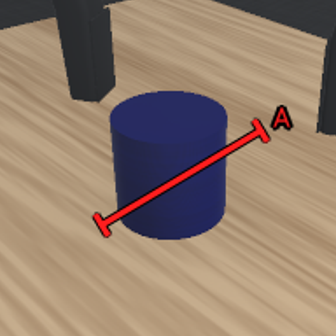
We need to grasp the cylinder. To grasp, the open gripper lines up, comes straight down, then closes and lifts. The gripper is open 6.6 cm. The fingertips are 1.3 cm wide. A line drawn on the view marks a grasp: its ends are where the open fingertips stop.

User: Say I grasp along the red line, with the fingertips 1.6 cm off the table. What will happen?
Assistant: It's held firmly, and lifts cleanly.
